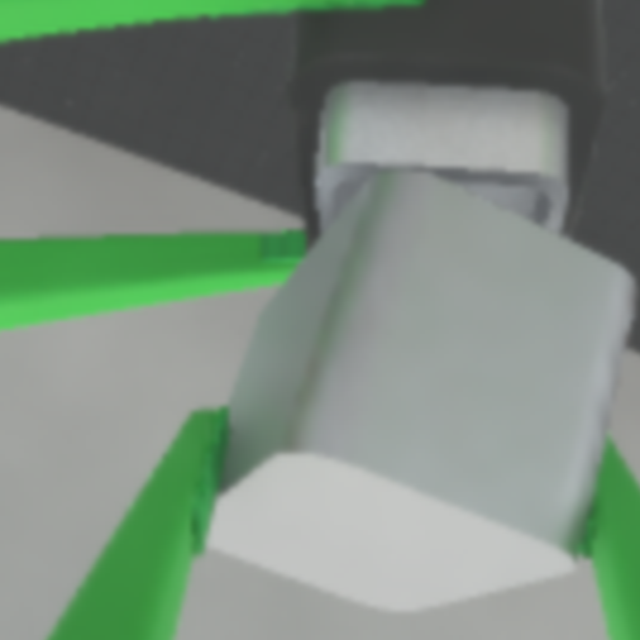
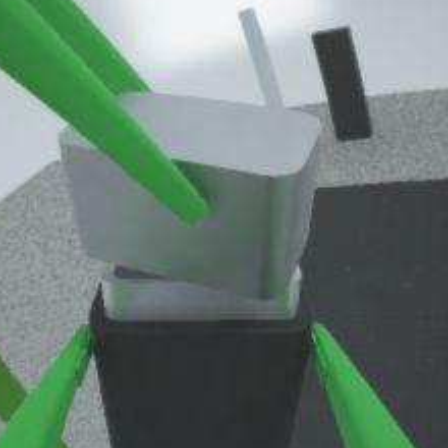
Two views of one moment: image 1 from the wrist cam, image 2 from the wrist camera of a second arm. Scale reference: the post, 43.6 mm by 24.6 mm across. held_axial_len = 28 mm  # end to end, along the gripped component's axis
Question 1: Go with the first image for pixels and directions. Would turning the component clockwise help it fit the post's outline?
No.

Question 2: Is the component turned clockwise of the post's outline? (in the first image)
Yes.

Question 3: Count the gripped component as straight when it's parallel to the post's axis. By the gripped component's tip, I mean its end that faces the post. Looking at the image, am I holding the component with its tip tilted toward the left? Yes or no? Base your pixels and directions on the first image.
No

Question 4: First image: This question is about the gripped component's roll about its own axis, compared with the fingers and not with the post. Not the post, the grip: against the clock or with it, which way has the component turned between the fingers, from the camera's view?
with

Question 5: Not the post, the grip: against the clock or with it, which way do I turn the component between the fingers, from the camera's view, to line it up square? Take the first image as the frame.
against

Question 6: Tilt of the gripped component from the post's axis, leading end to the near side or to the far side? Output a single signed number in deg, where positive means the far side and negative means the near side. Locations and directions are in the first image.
1.2
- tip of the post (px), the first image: [436, 273]
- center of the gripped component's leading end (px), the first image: [428, 305]
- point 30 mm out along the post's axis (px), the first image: [422, 538]
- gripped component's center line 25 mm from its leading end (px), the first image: [363, 520]
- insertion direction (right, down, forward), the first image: [0.06, -0.93, 0.36]
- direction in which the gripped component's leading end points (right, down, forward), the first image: [0.27, -0.89, 0.37]
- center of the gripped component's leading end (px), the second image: [194, 238]
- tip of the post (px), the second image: [201, 255]
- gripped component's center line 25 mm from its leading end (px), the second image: [190, 137]
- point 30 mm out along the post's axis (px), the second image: [200, 126]
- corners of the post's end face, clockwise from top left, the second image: [114, 234], [286, 234], [304, 282], [97, 283]
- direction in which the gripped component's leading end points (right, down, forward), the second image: [0.03, 0.68, 0.73]
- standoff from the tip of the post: 4.6 mm
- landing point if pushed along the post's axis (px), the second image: [195, 256]
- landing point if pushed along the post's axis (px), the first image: [430, 267]
